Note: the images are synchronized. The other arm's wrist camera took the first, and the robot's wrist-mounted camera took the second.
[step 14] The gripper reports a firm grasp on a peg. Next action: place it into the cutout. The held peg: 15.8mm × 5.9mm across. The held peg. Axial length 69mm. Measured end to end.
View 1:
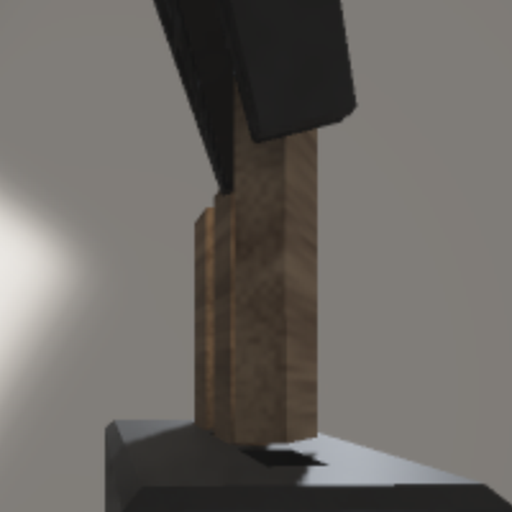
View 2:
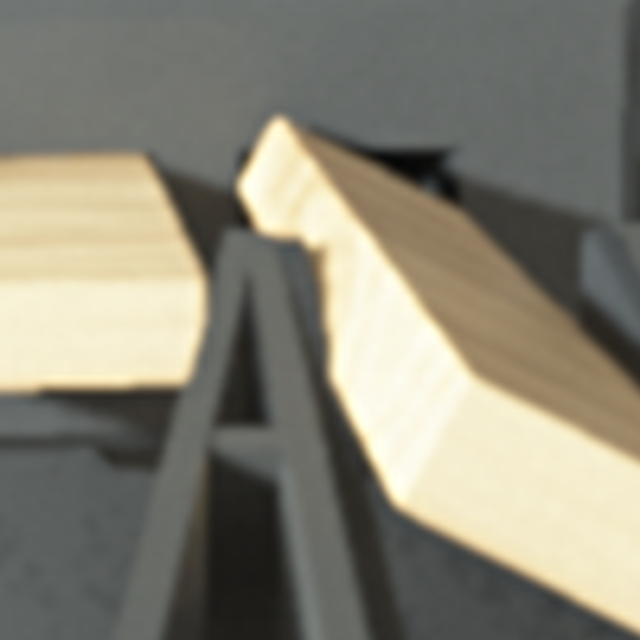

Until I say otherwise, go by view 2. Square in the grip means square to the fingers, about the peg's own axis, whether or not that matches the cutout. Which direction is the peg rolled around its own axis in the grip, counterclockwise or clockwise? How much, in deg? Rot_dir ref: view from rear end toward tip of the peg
28.3° clockwise

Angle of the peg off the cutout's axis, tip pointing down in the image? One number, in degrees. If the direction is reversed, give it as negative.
+0.3

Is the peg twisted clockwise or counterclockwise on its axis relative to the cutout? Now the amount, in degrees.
28.5° clockwise

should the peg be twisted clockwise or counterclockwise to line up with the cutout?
counterclockwise

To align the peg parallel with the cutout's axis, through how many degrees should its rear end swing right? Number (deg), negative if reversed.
+2.4

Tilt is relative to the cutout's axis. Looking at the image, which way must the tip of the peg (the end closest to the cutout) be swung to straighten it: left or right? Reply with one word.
left

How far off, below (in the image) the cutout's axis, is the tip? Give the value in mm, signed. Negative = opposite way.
+0.1
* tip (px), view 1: (278, 439)
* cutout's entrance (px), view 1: (279, 456)
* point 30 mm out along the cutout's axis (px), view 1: (280, 205)
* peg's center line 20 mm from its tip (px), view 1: (278, 274)
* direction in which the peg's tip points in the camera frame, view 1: [0.00, 1.00, -0.01]
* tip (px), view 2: (351, 200)
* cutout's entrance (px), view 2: (351, 193)
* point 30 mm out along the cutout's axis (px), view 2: (443, 288)
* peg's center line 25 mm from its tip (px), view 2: (409, 276)
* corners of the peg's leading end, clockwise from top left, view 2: (277, 118), (460, 213), (423, 281), (241, 186)
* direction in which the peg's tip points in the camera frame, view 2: [-0.03, -0.06, 1.00]
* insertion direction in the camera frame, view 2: [-0.08, -0.06, 1.00]
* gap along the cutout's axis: 2.0 mm
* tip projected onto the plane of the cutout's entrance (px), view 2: (346, 194)
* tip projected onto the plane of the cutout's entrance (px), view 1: (278, 456)
